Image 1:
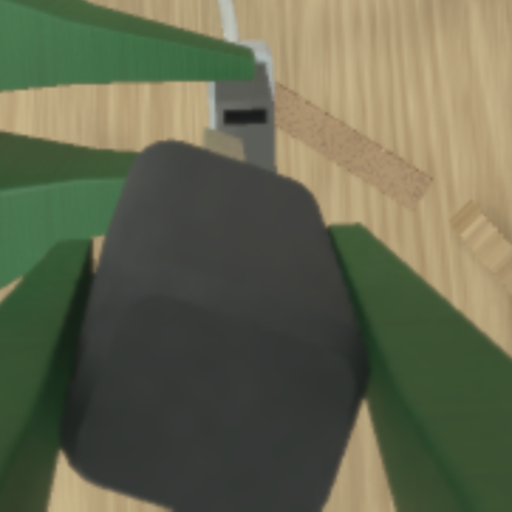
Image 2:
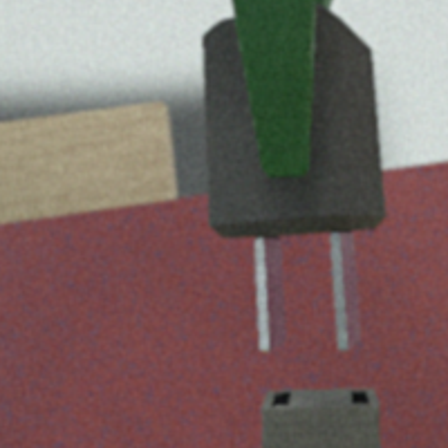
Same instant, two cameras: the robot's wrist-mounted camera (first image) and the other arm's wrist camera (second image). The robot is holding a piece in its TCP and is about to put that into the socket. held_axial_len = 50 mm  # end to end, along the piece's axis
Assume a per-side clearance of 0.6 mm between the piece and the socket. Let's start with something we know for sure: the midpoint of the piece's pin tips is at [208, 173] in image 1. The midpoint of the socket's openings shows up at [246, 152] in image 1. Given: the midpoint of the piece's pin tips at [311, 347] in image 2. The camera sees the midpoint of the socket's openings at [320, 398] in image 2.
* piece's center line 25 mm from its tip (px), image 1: [211, 262]
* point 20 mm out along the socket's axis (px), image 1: [253, 217]
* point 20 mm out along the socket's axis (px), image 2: [319, 273]
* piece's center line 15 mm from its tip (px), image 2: [305, 248]
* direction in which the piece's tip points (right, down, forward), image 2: [0.07, 0.99, -0.15]
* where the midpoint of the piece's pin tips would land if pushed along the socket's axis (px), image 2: [311, 410]
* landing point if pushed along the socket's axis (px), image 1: [208, 146]
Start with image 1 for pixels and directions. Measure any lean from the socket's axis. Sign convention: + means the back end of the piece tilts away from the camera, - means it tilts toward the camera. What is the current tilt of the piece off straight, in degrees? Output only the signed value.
-3.2
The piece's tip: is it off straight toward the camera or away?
Away, by 3.2°.
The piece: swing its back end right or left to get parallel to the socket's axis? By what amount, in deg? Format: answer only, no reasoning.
1.0° left
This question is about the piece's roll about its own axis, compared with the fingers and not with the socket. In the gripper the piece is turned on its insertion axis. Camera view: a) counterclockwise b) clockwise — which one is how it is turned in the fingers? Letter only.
b
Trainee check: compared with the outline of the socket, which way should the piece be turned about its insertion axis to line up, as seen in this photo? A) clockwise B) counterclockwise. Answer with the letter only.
B
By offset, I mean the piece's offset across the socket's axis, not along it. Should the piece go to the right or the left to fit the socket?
It should go to the right.
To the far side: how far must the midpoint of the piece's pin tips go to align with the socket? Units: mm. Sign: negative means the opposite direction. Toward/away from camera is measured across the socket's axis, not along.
1.5
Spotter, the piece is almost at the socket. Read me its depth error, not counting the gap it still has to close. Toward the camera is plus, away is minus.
+1.5 mm
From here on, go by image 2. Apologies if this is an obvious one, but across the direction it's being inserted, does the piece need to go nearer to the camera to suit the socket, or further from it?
further
